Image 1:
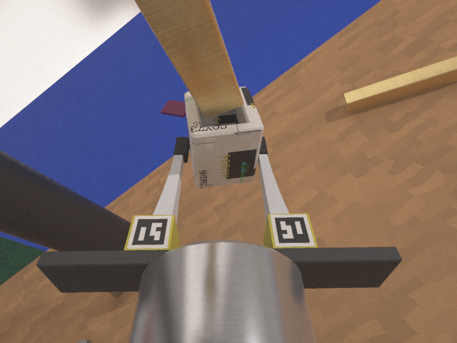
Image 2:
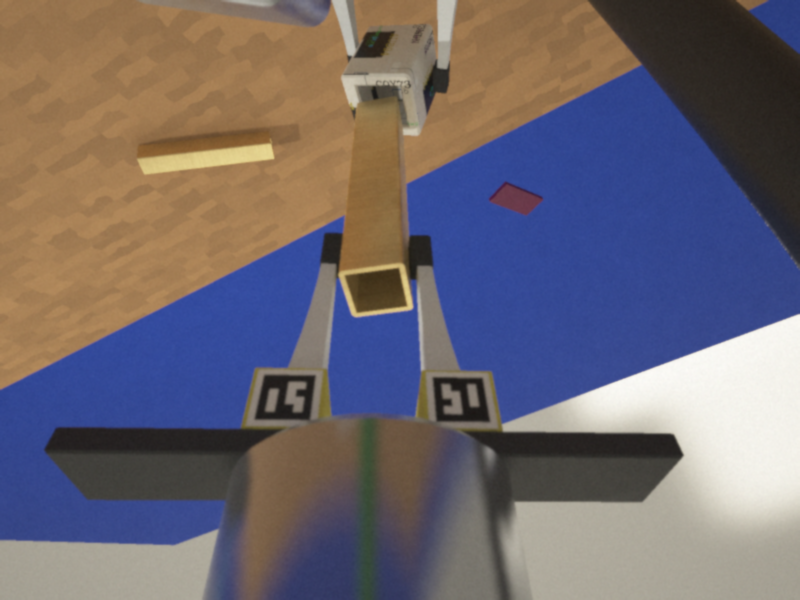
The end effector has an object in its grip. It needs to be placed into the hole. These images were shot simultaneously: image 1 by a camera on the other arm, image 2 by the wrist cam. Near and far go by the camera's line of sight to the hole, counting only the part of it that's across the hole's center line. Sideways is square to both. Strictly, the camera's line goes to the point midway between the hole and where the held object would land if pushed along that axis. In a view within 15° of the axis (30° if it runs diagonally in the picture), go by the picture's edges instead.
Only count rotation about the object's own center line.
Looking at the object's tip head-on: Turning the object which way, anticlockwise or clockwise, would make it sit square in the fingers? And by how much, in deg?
anticlockwise, 12.1°
